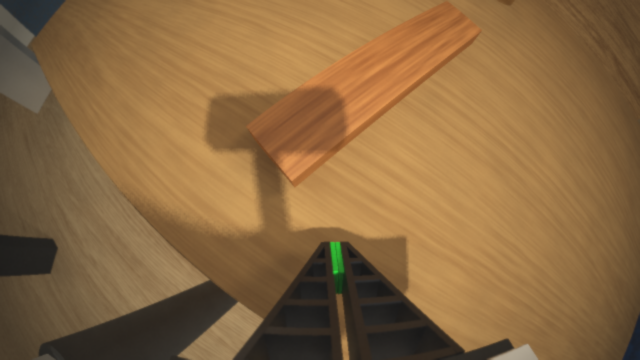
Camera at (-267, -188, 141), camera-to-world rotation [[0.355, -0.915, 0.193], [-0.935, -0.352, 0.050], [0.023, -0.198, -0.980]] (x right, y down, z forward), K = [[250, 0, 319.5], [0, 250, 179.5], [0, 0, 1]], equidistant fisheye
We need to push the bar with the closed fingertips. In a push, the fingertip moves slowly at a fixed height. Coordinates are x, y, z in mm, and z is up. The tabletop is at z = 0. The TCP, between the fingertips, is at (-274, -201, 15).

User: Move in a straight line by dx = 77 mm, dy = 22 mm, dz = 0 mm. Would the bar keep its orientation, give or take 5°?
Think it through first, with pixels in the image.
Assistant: The push goes from (334, 253) to (344, 105).
In the image, it goes mostly up.
The center of mass is at (391, 66). Projected to the push's height, it's at (394, 61).
The push's line passes left of the center of mass.
Pushing up, left of the center of mass, turns it clockwise.
Answer: No.

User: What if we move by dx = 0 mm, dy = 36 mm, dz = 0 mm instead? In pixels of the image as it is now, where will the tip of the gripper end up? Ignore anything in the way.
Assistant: (267, 226)
